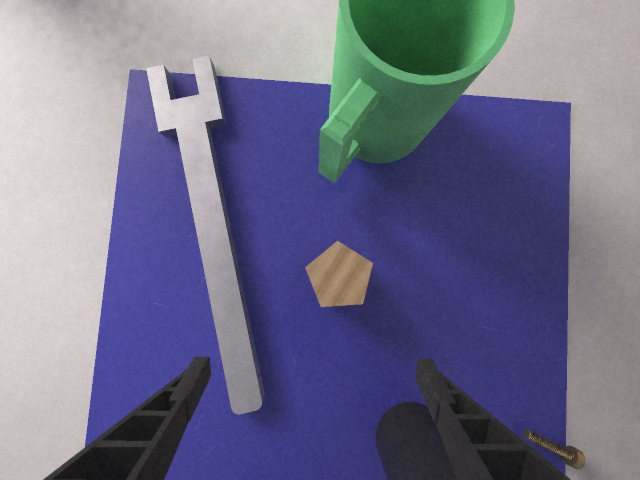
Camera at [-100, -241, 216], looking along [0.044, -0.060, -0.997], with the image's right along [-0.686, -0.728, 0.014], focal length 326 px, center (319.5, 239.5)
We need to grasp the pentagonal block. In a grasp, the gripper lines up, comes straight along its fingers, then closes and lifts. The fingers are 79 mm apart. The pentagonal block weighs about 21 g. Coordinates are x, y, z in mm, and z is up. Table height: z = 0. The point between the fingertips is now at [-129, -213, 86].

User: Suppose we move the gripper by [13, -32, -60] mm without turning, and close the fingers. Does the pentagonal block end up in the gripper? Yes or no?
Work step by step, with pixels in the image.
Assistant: Open fingertips: [271, 277] and [408, 279]
Their height above the table: 27 mm
Way in: clear.
The fingers overlap it by 14 mm from their tips.
Width at the pads: 33 mm
Once gripped, the pads press on it about 20° from head-on.
Weight: about 21 g
Center of mass: [337, 275]
The pads can hold that.
Answer: Yes

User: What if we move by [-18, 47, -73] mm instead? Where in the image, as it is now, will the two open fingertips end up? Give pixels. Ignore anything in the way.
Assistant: [211, 405] and [344, 407]

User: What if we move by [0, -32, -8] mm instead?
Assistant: [275, 305] and [465, 307]

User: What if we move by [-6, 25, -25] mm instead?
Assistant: [196, 396] and [369, 398]

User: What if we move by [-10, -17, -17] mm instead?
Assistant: [268, 343] and [447, 345]
